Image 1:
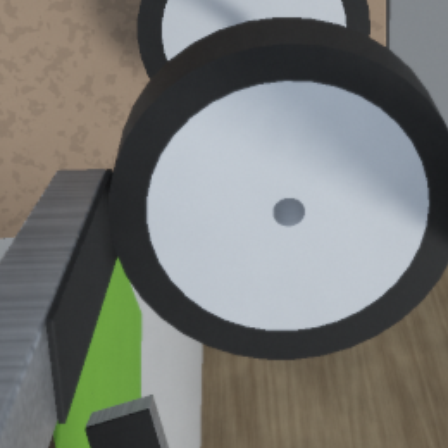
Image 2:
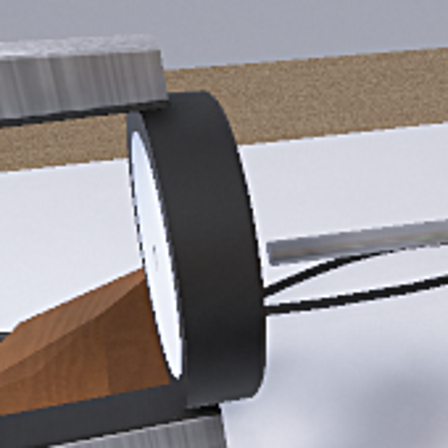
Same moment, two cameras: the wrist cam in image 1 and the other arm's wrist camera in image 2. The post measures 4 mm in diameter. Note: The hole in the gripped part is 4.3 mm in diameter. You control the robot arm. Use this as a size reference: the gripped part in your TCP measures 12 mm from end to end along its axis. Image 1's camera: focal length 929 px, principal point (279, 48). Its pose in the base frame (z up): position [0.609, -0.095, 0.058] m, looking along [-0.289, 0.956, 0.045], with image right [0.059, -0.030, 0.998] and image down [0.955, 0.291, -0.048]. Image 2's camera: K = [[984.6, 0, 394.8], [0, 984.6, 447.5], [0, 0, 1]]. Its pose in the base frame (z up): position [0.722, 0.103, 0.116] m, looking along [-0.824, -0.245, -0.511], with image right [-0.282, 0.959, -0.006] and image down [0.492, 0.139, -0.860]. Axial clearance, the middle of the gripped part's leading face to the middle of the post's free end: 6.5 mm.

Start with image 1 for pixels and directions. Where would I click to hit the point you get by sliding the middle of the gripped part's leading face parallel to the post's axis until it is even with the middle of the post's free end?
(280, 151)
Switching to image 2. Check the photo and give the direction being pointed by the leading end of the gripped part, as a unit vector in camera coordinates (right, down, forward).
[0.94, -0.18, 0.30]
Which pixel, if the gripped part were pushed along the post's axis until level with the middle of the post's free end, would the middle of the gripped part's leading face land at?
(270, 243)
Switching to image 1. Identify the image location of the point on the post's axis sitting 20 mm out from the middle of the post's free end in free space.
(273, 212)
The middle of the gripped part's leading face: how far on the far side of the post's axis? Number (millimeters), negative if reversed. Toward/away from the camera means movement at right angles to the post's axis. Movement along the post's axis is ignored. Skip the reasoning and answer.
1.4
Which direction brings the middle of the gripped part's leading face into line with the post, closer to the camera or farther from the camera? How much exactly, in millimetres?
Closer, 1.4 mm
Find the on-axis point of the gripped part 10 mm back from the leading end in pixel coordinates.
(288, 206)
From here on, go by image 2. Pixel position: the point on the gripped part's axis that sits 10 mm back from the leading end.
(165, 256)
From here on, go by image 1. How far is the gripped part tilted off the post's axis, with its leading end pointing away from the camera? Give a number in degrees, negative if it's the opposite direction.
0
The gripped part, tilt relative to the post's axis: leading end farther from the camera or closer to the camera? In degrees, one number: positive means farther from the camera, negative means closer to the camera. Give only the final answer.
0
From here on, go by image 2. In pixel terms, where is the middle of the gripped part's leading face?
(230, 248)
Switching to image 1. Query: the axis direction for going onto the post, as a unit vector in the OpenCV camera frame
[-0.06, -0.34, 0.94]
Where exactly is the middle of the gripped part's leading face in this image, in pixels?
(283, 171)
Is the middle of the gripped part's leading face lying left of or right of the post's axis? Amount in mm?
Right, 2.0 mm
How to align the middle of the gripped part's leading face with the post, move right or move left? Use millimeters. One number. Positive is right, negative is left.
-2.0
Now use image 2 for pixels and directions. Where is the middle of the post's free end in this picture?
(269, 254)
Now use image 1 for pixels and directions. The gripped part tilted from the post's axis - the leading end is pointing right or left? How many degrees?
0°
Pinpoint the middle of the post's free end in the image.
(266, 144)
